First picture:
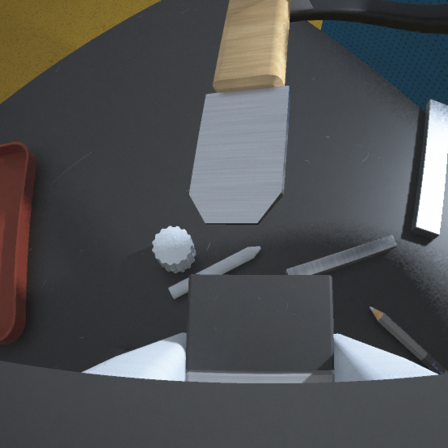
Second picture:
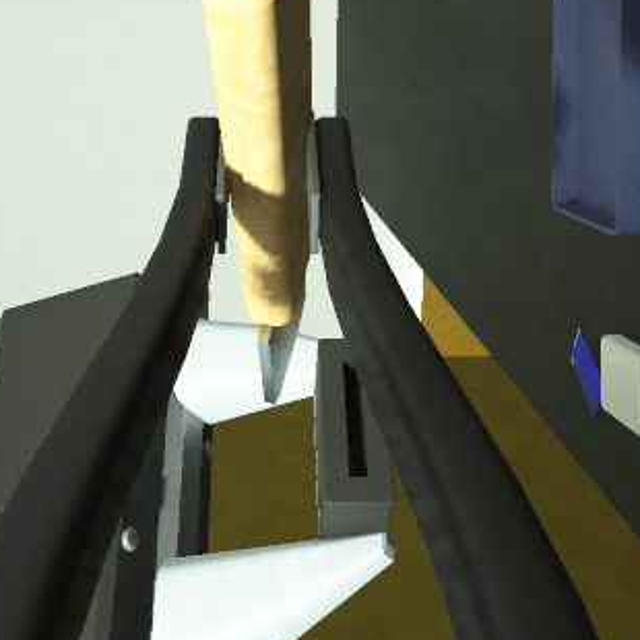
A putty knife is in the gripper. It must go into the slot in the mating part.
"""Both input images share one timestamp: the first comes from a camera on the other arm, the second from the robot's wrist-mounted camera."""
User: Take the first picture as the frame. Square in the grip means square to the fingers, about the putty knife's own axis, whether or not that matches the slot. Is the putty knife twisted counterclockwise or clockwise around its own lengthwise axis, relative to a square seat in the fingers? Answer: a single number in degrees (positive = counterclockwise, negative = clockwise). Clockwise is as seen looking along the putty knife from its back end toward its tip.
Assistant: -16
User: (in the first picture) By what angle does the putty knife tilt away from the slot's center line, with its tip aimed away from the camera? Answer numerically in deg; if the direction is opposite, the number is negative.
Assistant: 3
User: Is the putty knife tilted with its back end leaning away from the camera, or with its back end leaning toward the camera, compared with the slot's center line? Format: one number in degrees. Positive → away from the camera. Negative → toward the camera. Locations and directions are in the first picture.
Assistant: -3
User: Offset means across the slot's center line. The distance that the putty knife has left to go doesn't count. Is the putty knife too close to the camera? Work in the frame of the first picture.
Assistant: Yes.
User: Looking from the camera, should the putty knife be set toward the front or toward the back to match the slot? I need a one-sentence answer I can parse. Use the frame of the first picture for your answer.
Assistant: It should be set toward the back.
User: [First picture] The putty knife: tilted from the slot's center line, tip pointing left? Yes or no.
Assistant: yes
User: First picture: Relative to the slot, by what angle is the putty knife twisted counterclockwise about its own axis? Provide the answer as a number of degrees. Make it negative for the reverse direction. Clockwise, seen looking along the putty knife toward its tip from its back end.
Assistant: -16
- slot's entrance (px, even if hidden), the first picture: (260,280)
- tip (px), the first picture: (231,223)
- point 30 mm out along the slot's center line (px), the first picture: (261,183)
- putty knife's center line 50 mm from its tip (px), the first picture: (250,67)
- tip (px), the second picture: (287,361)
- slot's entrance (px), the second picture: (354,416)
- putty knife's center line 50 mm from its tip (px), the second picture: (279,253)
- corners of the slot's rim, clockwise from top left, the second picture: (342,360), (359,360), (367,477), (349,477)
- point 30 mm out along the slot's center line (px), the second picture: (364,352)
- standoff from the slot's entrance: 11.5 mm
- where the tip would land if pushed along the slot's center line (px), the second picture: (286,384)
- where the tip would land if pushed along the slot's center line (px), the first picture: (230,268)
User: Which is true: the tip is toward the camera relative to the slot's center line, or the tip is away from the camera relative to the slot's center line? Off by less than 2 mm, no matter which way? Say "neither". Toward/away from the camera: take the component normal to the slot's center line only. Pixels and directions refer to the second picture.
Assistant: away
